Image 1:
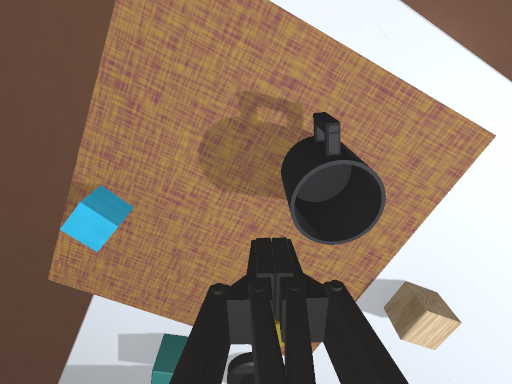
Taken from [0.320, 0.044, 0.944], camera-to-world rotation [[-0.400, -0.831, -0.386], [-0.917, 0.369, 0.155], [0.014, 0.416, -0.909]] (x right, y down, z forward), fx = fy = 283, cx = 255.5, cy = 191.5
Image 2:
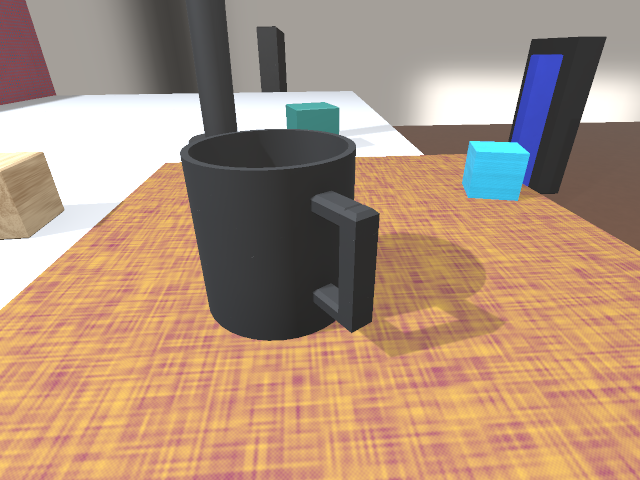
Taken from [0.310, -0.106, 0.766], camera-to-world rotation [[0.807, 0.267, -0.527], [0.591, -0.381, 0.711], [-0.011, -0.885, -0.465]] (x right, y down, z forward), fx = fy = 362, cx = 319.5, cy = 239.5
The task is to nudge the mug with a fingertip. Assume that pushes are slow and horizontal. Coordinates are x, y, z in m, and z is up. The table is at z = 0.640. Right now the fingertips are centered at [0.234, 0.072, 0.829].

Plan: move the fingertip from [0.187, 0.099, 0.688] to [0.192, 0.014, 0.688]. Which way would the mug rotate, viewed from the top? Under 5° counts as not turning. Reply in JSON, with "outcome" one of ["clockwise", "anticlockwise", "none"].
{"outcome": "none"}
